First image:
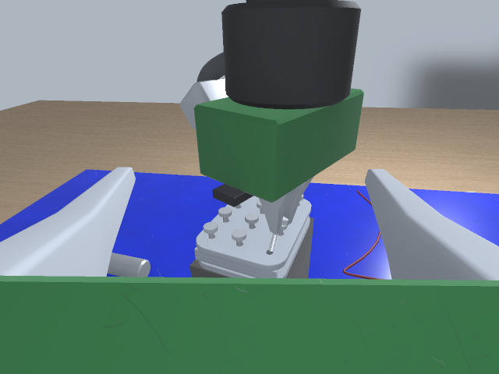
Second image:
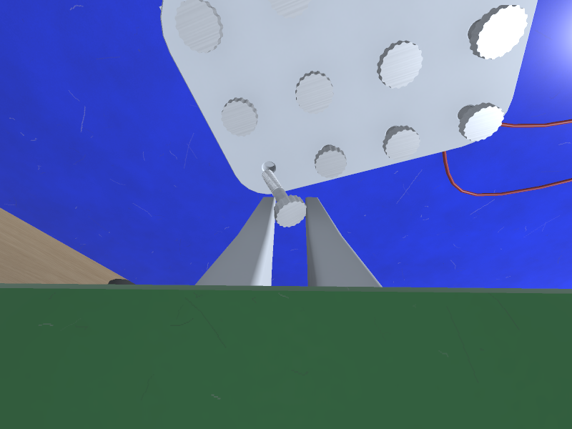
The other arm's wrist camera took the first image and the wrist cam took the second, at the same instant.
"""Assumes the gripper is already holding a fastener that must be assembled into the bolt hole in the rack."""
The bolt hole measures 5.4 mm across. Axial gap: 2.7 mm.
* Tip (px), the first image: x=270, y=250
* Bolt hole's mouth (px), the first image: x=269, y=251
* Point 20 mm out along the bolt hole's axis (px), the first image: x=269, y=230
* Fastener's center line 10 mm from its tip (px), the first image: x=274, y=238
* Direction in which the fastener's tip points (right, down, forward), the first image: [-0.27, 0.95, 0.18]
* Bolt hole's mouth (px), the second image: x=268, y=167
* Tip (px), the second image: x=267, y=174
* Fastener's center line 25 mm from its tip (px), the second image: x=289, y=210
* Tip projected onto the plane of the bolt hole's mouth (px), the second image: x=267, y=171
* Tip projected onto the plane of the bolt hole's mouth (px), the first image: x=270, y=253

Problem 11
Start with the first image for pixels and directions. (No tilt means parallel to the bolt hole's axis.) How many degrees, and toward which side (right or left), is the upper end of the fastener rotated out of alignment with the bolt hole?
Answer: 15° to the right

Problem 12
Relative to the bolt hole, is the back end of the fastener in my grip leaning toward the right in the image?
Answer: Yes
